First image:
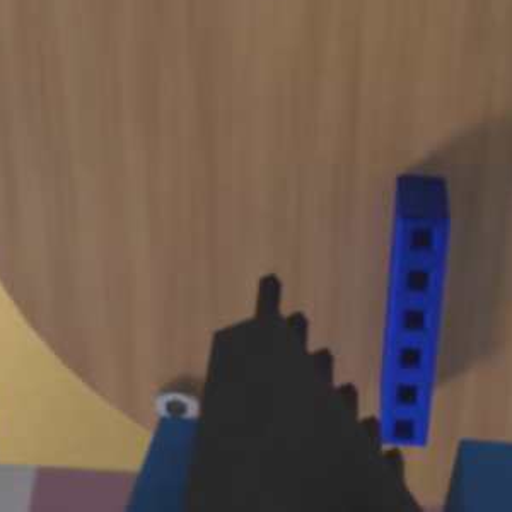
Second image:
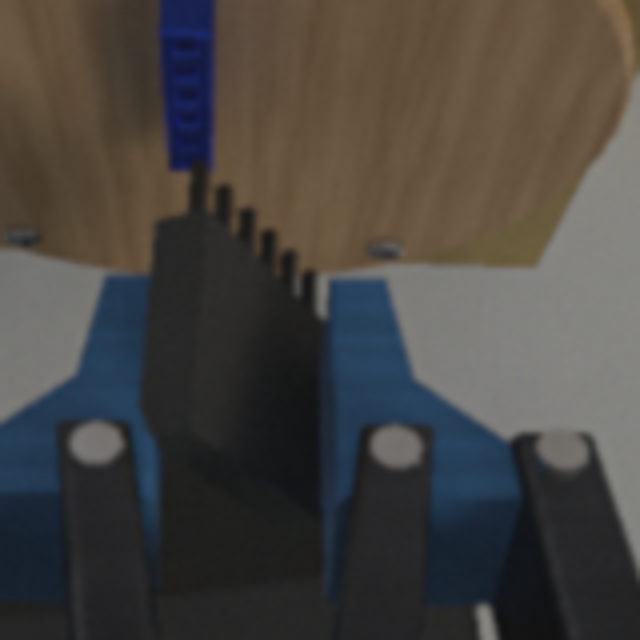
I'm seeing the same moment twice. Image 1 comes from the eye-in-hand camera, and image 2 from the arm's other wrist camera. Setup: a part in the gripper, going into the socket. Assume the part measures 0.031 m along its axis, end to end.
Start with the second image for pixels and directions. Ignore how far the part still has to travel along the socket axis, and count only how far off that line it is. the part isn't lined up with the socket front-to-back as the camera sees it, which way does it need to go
forward, toward the camera
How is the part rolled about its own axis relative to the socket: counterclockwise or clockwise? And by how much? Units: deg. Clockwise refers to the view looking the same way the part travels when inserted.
30° counterclockwise
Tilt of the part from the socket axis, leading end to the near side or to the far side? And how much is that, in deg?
5° to the far side
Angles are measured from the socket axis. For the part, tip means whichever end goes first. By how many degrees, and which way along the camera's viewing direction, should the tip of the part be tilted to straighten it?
5° toward the camera
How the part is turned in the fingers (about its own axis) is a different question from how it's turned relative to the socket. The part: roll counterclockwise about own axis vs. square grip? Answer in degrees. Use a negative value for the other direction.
30
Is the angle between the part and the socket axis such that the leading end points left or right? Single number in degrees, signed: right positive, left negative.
1
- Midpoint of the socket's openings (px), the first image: (413, 339)
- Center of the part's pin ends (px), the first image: (335, 372)
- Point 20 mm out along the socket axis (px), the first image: (421, 488)
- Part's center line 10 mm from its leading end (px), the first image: (333, 459)
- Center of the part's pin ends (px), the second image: (258, 221)
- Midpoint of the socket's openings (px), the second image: (188, 110)
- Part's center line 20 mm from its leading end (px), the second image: (250, 387)
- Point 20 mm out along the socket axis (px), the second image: (179, 278)
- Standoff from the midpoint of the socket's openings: 10.9 mm
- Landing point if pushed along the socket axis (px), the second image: (261, 133)
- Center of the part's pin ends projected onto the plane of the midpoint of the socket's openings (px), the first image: (339, 300)
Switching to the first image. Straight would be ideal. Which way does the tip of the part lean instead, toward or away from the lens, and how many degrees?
Toward the lens, 6°
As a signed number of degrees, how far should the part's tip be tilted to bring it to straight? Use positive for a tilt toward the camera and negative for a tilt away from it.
-6°
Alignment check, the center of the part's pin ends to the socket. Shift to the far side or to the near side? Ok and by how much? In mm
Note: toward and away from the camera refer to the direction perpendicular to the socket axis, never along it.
5.1 mm to the far side
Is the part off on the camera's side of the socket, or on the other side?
the camera's side
